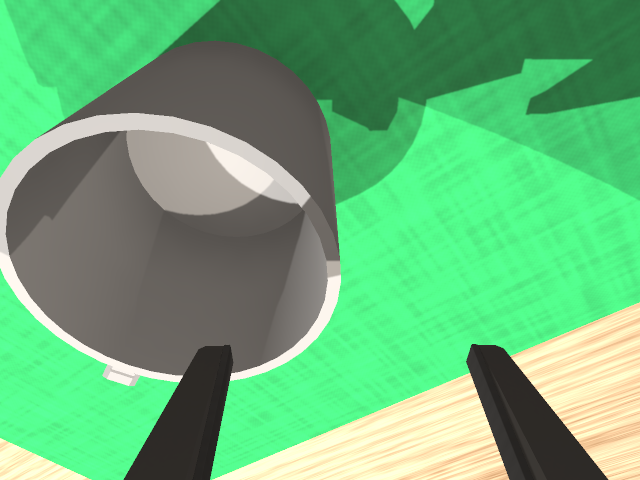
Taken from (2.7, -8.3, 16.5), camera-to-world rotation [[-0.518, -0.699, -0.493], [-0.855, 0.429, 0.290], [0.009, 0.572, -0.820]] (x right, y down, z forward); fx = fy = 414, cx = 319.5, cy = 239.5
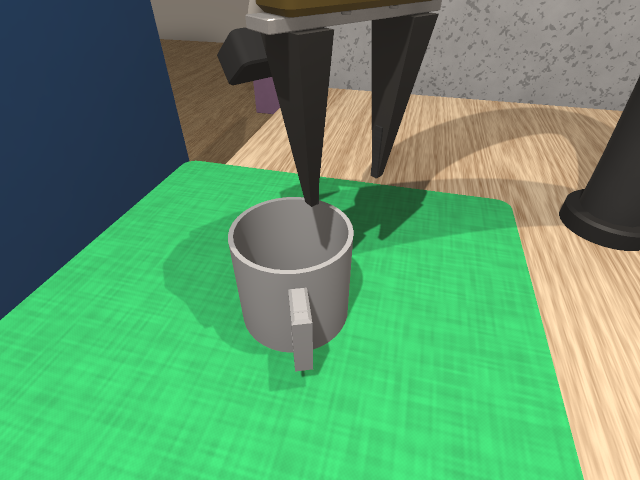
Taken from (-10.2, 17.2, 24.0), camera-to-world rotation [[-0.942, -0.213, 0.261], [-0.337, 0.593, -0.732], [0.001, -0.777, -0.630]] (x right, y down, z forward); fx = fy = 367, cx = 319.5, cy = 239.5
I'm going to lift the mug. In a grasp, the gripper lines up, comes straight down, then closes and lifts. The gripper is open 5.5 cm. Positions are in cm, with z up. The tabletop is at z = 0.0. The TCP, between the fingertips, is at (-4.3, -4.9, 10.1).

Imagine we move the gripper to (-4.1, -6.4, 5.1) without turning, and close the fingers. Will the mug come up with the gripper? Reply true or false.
true

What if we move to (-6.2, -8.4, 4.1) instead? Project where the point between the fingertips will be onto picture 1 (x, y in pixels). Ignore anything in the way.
(451, 211)

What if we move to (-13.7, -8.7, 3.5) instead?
(513, 324)

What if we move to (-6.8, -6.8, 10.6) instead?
(470, 399)
